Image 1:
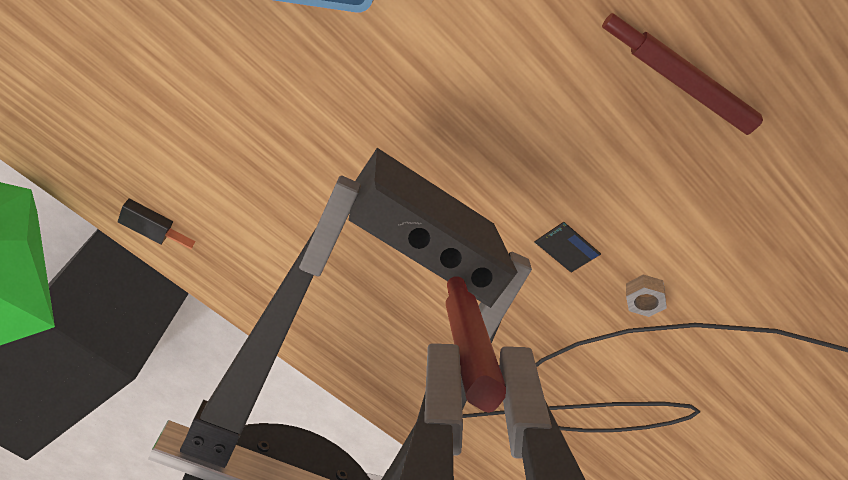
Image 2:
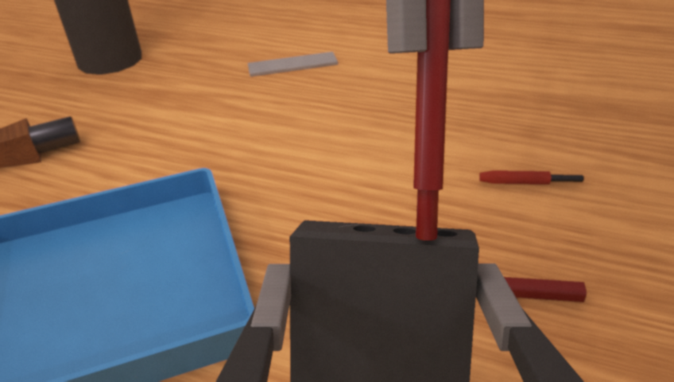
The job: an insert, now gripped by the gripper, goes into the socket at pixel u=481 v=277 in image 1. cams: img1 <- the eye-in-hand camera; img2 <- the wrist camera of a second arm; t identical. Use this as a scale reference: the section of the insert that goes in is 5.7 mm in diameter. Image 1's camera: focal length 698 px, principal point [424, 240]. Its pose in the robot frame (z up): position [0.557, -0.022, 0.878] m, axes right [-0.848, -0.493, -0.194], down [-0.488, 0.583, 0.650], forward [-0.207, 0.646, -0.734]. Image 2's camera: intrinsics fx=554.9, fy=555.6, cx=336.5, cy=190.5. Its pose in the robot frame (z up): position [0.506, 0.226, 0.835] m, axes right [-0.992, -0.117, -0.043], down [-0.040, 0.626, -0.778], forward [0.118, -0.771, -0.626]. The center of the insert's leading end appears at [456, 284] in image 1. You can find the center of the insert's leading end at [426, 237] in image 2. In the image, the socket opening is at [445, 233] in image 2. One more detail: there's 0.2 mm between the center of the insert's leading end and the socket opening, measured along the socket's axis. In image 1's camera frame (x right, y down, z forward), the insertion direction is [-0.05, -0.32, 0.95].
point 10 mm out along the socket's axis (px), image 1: [486, 290]
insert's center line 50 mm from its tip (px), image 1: [477, 360]
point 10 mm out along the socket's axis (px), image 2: [447, 198]
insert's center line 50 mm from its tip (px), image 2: [433, 45]
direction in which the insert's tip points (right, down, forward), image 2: [0.00, 0.98, 0.18]
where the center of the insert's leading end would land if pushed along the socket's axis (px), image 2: [426, 238]
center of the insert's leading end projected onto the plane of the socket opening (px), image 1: [456, 284]

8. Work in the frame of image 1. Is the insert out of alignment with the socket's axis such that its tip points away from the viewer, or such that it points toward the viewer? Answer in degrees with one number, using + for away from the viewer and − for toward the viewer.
2

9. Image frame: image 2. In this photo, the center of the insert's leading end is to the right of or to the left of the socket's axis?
left

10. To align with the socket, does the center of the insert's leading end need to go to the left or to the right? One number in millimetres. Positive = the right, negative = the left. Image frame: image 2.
5.0
